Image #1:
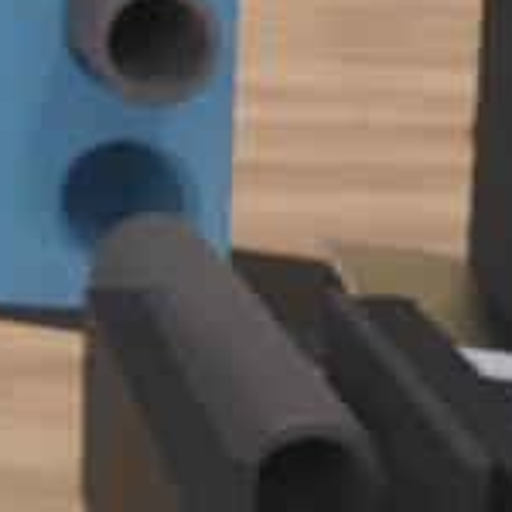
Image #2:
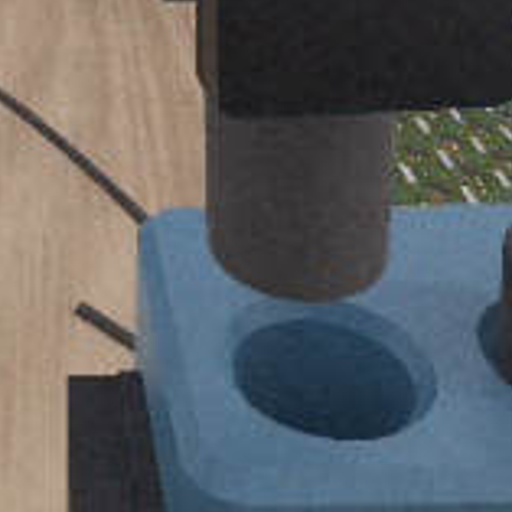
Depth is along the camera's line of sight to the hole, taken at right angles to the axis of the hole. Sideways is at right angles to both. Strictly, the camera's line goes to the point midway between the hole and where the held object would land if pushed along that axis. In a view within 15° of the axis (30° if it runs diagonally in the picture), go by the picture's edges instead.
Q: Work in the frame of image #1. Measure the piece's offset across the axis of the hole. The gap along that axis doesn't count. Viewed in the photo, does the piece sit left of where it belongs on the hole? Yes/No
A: Yes

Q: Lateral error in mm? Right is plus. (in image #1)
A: -1.3 mm

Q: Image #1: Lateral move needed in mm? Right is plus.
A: 1.3 mm

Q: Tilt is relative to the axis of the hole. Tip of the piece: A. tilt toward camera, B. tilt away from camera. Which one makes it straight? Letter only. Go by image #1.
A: B

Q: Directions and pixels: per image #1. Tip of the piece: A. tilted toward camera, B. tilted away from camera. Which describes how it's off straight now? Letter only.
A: A

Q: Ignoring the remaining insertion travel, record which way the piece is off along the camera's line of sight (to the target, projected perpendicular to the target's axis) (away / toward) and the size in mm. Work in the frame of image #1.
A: Away, 2.0 mm

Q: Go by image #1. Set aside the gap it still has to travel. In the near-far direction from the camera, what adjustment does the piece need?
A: Move it nearer the camera.

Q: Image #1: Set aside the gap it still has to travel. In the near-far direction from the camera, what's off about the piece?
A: It's too far from the camera.

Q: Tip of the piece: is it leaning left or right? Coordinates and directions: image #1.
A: Left.
